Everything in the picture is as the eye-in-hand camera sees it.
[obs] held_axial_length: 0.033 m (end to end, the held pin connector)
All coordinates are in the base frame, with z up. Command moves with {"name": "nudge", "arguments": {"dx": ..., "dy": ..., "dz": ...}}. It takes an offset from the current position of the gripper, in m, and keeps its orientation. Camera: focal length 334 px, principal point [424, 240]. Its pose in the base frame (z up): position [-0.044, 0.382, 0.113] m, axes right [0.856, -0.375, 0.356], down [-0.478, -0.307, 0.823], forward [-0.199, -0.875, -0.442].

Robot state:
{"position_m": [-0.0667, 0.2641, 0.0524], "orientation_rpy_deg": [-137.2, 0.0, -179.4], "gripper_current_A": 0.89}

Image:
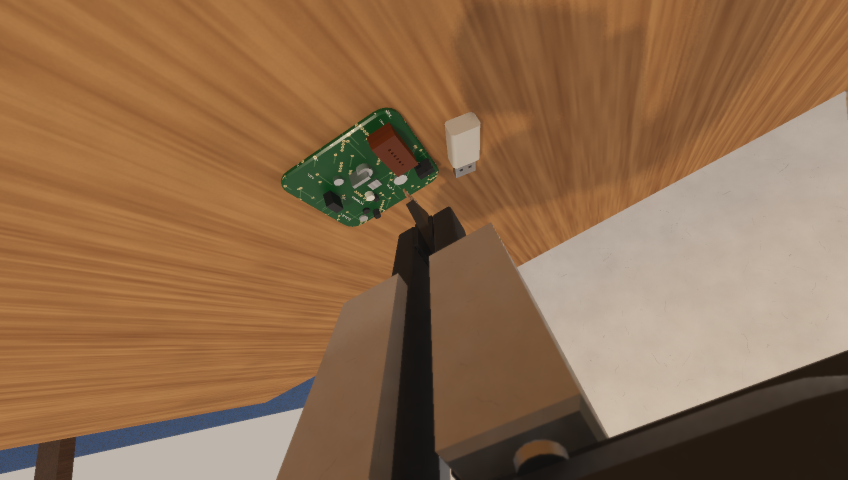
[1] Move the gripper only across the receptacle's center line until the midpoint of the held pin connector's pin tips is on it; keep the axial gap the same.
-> {"name": "nudge", "arguments": {"dx": 0.0013, "dy": -0.0005, "dz": 0.0000}}
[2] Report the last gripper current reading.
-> 0.89 A
